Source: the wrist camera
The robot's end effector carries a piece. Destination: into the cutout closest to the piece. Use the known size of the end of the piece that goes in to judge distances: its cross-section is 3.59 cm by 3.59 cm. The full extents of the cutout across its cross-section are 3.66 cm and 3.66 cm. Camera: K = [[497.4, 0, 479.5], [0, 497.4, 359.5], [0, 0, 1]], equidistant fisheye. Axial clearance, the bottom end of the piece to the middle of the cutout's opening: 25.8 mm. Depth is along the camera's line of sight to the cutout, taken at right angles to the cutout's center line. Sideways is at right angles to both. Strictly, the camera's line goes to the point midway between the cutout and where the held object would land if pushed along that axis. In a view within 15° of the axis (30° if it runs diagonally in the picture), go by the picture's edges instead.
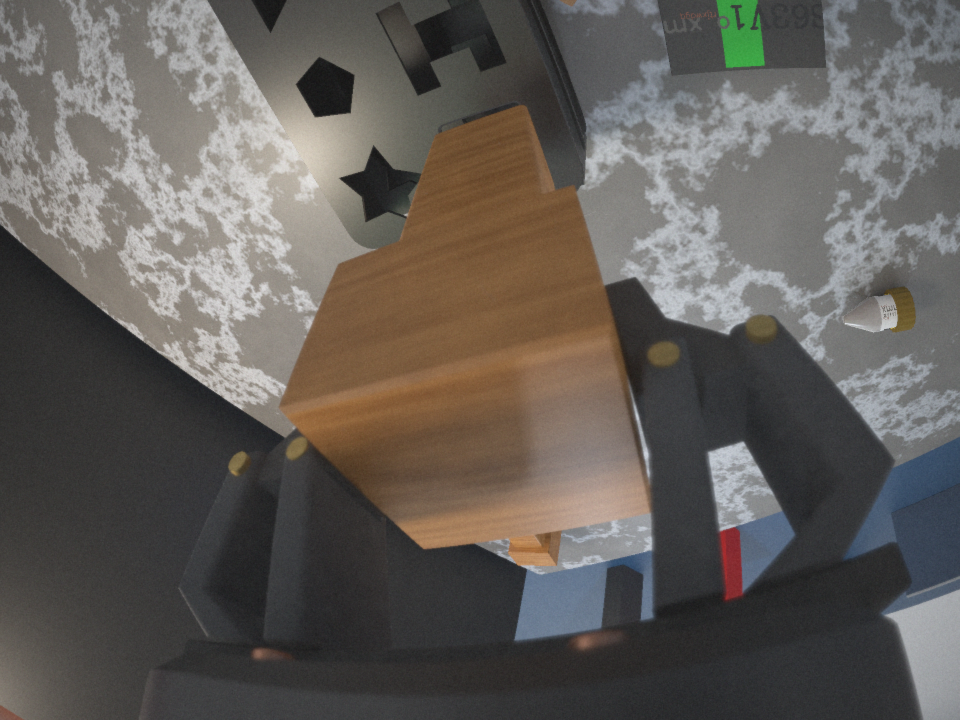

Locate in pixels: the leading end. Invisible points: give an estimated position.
(495, 159)
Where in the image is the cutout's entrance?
(493, 151)
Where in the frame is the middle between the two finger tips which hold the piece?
(488, 360)
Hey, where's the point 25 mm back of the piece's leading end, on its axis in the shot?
(495, 186)
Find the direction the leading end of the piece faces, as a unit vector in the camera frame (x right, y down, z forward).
[0.03, -0.70, 0.72]
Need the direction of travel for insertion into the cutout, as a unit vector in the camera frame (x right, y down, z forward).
[0.20, -0.72, 0.67]
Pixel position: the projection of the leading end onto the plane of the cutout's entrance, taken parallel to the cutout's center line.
(505, 136)
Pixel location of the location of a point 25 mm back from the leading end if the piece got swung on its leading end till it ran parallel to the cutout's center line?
(482, 189)
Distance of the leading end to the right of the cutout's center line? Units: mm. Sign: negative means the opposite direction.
2
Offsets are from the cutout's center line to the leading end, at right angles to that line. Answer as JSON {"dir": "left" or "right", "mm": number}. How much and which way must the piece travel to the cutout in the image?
{"dir": "left", "mm": 2}
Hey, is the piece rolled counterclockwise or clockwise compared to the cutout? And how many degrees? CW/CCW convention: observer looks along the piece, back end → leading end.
Clockwise, 2 deg
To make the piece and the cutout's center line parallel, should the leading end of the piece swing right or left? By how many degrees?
Right, 8 deg
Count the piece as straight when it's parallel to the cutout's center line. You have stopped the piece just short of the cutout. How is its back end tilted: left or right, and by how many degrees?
Right, 8°
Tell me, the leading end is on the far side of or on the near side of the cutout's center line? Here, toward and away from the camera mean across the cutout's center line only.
Near side
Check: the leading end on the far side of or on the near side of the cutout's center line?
Near side
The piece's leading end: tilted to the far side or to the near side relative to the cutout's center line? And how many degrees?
Far side, 6 deg
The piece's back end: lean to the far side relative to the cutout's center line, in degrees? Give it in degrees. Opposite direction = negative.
-6
